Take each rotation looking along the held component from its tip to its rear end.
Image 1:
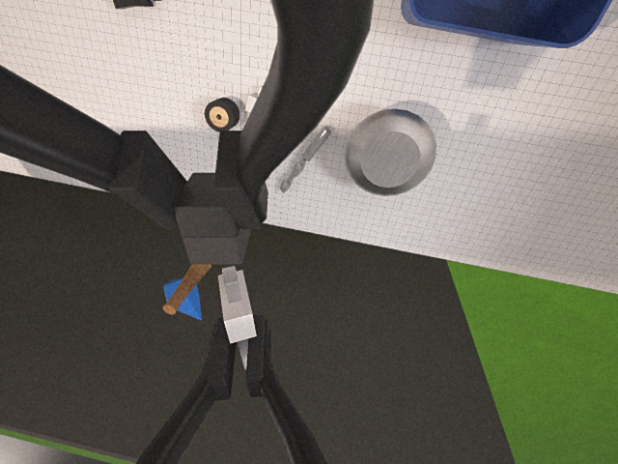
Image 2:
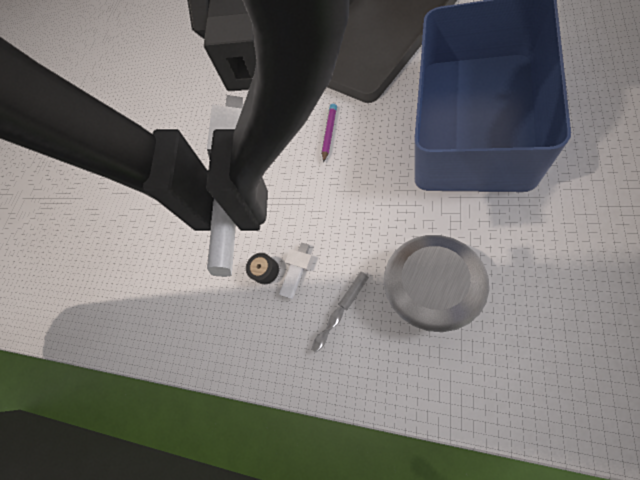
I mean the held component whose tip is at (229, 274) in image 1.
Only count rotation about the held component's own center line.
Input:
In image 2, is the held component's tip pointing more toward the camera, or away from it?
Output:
Away
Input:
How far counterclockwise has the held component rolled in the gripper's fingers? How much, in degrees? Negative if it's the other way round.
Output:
+13
